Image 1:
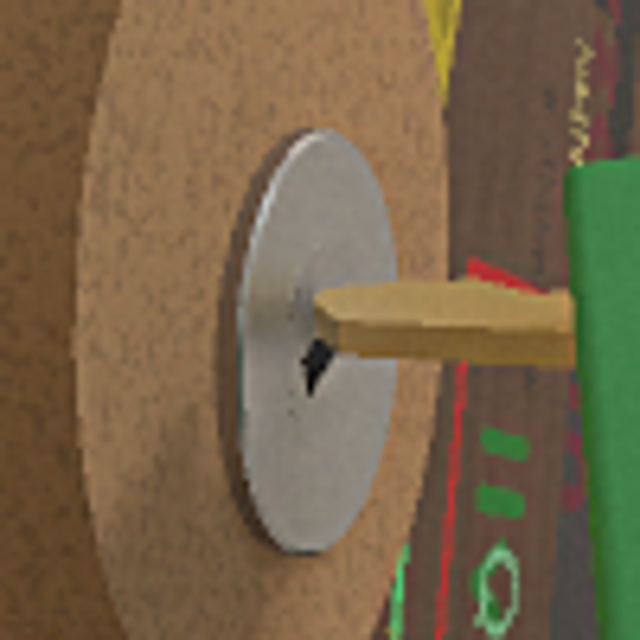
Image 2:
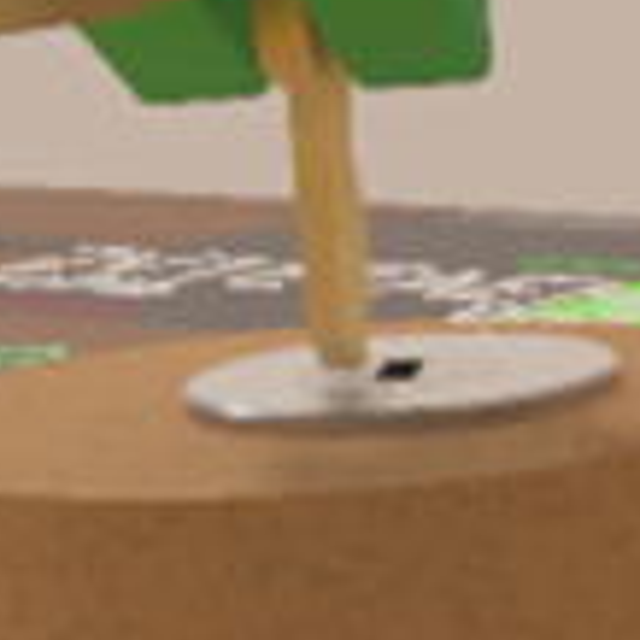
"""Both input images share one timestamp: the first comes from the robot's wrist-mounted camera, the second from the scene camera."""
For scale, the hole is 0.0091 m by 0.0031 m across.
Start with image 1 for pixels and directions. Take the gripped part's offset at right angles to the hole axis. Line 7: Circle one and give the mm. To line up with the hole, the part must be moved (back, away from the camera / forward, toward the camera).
Back, away from the camera, 3.1 mm
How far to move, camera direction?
3.1 mm away from the camera.
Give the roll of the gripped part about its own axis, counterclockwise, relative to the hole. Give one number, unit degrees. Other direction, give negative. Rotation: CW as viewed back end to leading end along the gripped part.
-9
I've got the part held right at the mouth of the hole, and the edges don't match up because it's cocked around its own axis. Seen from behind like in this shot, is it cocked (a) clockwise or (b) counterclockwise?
a
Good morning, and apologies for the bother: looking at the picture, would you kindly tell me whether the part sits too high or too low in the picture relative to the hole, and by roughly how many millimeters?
Too high, by 2.2 mm
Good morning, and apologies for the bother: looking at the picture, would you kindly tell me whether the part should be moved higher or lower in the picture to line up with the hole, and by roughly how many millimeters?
Lower, by 2.2 mm
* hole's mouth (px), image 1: [326, 344]
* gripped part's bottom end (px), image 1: [321, 311]
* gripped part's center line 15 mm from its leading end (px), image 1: [530, 322]
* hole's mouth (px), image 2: [399, 370]
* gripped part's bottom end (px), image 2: [345, 366]
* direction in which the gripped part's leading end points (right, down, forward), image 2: [0.09, 0.99, 0.06]
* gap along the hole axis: 0.7 mm
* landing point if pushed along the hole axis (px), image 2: [346, 376]
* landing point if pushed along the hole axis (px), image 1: [312, 311]
